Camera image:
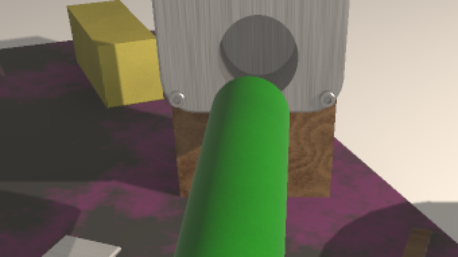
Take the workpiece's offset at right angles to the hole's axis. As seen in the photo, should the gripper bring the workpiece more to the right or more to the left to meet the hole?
It should bring it more to the right.

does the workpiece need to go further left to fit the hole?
no

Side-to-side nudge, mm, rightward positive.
2 mm

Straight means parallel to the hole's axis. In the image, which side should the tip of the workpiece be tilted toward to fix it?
Left

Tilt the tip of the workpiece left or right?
Left

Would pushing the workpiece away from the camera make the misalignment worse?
Yes

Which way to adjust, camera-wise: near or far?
Near.

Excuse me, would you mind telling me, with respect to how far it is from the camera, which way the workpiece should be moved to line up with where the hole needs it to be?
Nearer the camera
